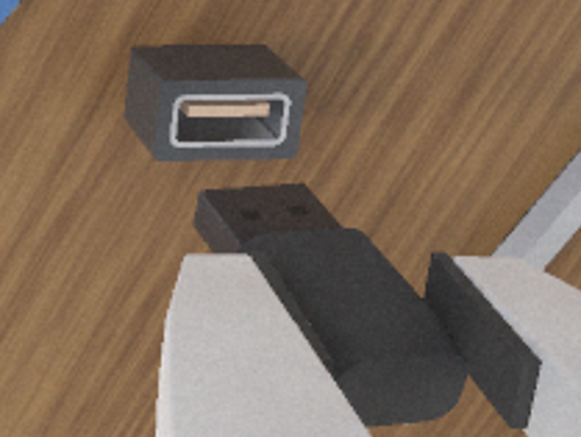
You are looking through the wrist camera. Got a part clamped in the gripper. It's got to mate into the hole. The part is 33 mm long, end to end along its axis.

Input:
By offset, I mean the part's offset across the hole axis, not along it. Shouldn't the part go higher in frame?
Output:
Yes
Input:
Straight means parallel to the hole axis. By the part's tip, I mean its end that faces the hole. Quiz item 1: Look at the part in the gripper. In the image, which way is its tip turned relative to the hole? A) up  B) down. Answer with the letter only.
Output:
A
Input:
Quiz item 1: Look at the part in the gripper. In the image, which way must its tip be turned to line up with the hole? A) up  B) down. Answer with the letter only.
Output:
B
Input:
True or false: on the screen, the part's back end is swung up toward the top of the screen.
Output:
False
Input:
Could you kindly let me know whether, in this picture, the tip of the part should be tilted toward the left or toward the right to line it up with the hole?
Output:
The tip should be tilted toward the right.
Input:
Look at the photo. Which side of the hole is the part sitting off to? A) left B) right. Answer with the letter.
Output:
A
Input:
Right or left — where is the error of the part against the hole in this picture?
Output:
Left
